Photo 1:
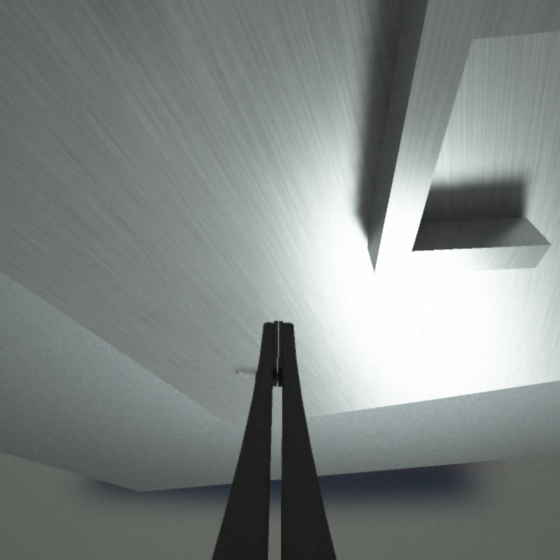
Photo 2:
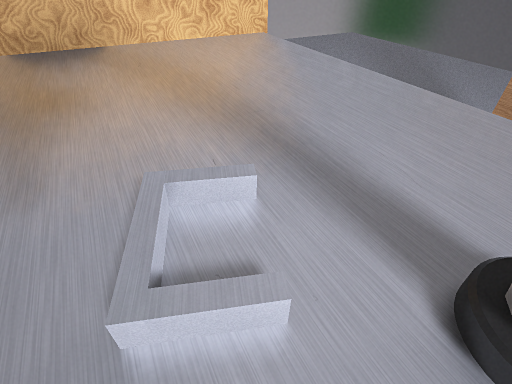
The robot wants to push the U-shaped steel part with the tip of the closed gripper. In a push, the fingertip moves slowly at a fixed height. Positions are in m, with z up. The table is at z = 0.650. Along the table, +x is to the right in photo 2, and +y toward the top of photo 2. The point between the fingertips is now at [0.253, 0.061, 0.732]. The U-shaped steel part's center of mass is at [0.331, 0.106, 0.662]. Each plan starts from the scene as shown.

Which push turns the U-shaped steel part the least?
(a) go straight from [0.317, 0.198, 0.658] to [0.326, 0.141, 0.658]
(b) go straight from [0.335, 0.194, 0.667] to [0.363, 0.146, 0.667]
(a)

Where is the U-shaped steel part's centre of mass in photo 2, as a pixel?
[184, 236]

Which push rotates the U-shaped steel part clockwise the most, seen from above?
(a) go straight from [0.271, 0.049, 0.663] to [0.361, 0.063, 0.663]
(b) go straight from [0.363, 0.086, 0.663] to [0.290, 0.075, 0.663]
(b)
